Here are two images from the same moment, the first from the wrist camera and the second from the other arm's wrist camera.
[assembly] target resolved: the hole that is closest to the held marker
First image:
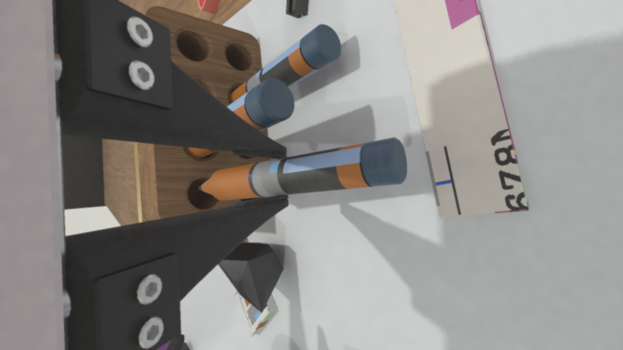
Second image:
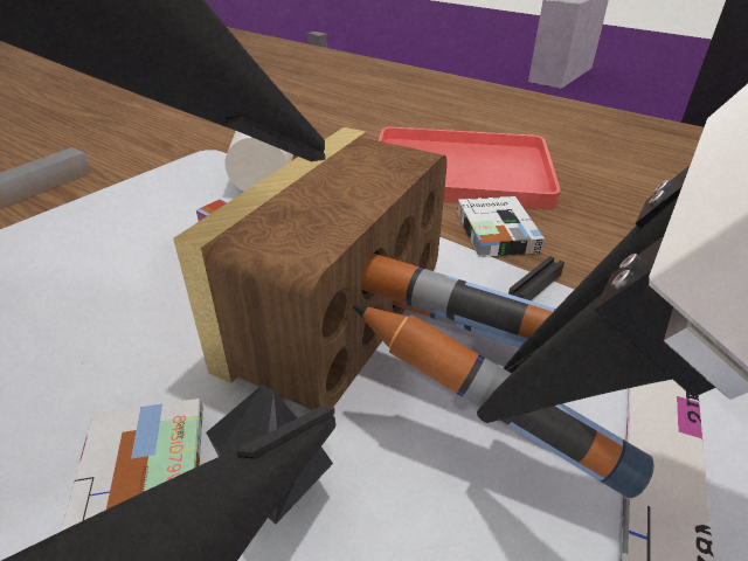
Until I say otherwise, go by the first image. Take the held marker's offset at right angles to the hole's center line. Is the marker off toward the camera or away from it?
toward
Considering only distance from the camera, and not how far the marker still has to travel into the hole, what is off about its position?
It is too close to the camera
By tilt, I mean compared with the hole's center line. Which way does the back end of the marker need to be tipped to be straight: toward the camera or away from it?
The back end needs to be tipped toward the camera.
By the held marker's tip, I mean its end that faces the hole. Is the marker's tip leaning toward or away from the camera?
It's leaning toward the camera.
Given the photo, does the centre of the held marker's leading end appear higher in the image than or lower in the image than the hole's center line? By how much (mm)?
4 mm higher
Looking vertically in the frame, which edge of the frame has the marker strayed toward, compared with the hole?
The top edge
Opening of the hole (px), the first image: (205, 193)
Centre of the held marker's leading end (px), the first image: (199, 188)
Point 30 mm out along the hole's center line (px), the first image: (223, 190)
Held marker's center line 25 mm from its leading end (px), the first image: (226, 184)
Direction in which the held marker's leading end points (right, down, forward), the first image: [-0.82, 0.11, 0.57]
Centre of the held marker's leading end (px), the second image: (354, 305)
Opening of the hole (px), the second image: (338, 315)
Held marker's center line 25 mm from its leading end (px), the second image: (406, 337)
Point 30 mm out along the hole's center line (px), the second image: (403, 339)
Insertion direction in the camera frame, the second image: [-0.89, -0.29, 0.37]
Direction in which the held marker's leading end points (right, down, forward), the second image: [-0.85, -0.50, 0.19]
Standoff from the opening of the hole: 6 mm
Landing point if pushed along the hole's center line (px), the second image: (341, 301)
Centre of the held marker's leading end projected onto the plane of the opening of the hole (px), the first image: (196, 188)
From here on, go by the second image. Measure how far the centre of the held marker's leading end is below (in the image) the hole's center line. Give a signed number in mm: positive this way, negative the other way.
-6
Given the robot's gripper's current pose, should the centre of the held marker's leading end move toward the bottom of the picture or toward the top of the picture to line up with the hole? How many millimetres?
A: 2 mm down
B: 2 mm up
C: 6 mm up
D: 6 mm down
D
